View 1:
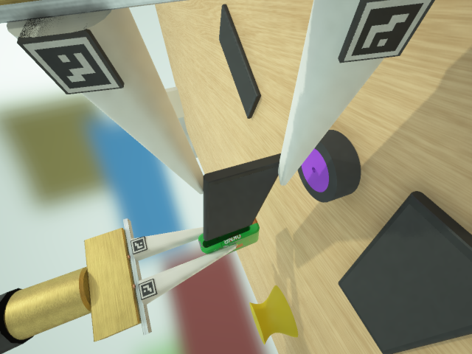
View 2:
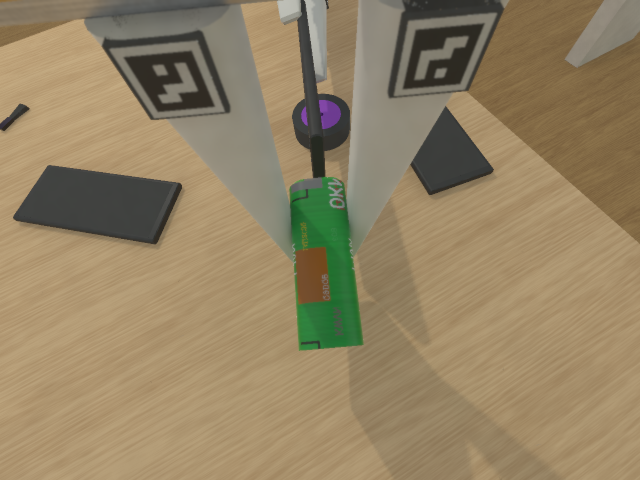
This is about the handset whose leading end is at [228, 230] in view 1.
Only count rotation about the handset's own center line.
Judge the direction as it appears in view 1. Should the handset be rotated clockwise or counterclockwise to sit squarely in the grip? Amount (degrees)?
Clockwise, 17 degrees
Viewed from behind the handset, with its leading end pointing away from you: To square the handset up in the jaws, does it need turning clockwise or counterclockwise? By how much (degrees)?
Clockwise, 17 degrees
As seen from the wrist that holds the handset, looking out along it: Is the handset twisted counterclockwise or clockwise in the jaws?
Counterclockwise
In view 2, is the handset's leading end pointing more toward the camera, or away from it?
Toward
